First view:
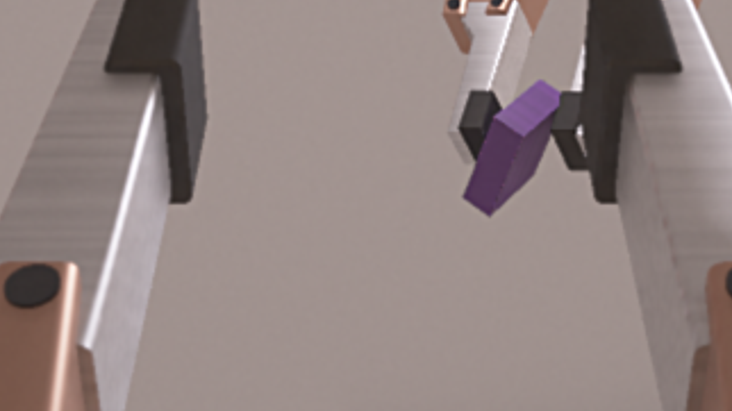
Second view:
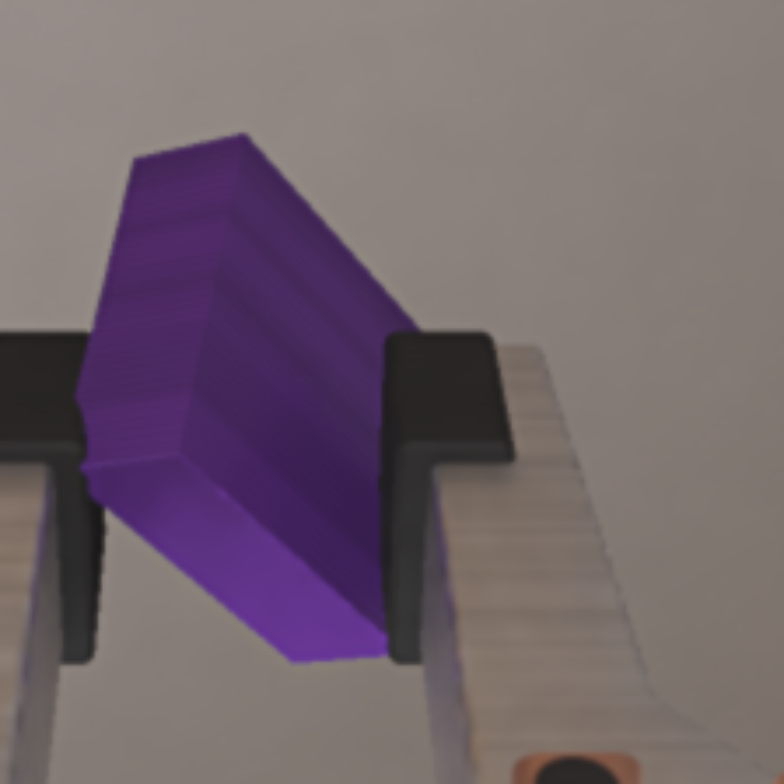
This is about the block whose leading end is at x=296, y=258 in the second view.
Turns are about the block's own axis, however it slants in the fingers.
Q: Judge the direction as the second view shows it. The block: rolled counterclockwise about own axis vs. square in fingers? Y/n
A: yes
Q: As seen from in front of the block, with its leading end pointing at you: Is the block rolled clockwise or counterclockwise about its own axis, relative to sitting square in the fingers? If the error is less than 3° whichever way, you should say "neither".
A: clockwise
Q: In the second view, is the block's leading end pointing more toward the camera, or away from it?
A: away
